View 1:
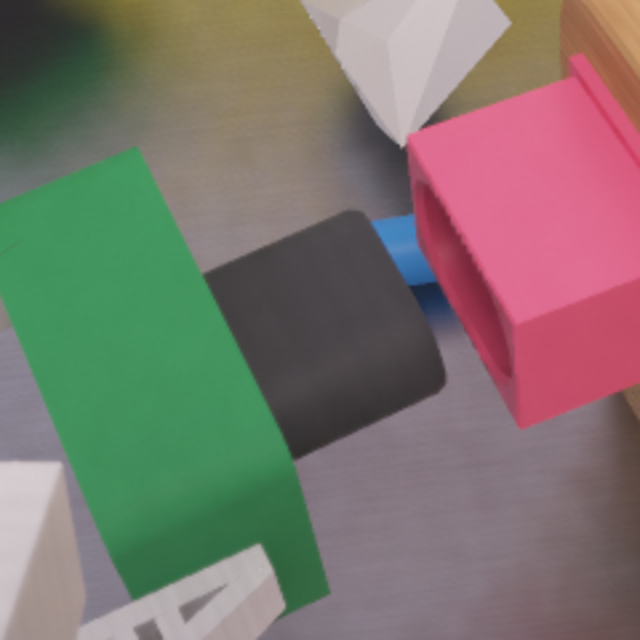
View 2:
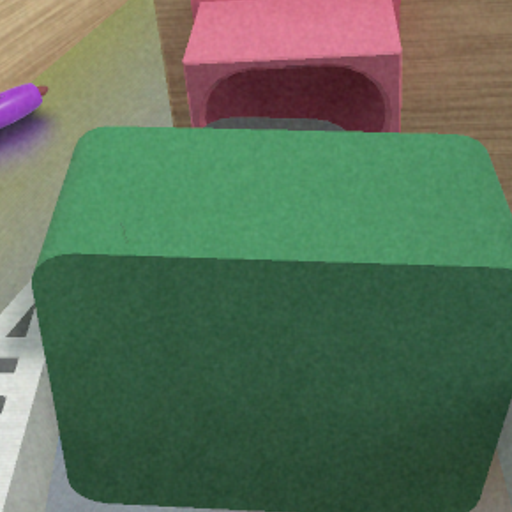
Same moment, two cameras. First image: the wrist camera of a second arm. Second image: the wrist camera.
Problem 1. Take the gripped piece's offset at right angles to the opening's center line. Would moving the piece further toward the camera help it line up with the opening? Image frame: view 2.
Yes
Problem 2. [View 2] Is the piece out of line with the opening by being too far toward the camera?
No
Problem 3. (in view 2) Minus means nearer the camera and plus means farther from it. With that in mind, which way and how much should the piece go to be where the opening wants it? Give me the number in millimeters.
-3.6 mm
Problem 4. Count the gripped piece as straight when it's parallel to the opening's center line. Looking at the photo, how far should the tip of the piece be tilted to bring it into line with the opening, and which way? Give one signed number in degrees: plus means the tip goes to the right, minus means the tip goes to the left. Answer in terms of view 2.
3°
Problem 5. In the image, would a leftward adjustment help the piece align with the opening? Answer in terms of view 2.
No
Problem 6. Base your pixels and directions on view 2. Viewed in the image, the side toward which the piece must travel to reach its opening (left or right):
Right
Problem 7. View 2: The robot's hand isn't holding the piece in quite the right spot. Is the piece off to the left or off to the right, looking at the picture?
It's off to the left.
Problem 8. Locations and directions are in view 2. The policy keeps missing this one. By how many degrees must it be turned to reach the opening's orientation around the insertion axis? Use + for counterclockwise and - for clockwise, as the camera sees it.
6°
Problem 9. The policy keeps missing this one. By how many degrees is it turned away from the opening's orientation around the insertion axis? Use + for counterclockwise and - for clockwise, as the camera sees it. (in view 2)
-6°
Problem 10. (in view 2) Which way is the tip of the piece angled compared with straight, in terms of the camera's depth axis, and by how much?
Toward the camera, 3°
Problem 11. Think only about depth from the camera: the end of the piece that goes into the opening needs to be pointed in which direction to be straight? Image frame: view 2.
Away from the camera
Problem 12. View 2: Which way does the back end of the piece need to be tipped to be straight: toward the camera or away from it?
The back end needs to be tipped toward the camera.
